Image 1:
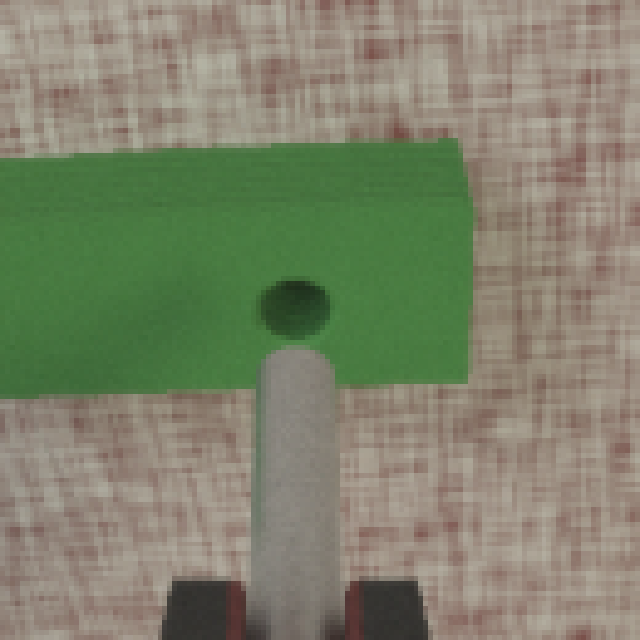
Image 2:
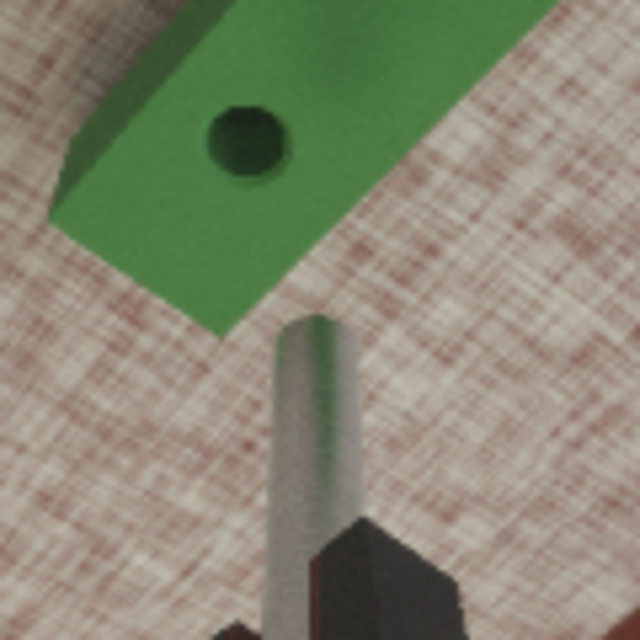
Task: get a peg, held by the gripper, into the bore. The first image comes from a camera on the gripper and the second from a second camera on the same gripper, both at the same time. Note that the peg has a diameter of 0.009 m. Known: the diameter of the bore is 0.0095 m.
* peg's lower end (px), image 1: (295, 380)
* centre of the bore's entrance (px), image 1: (295, 313)
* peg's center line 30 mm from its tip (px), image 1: (295, 562)
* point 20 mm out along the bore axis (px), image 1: (295, 402)
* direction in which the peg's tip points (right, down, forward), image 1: [0.00, -0.64, 0.77]
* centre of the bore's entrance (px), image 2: (245, 145)
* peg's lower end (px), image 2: (316, 351)
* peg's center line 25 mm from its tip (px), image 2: (315, 511)
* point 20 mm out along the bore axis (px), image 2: (238, 232)
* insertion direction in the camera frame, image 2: [0.00, -0.64, 0.77]
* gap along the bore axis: 0.0311 m
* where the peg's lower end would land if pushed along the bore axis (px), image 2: (316, 201)
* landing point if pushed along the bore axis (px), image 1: (295, 241)
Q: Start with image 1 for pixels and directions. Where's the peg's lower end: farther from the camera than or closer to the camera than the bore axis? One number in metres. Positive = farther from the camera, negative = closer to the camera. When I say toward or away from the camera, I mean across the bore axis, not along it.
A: -0.0112
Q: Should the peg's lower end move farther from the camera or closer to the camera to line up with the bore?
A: farther
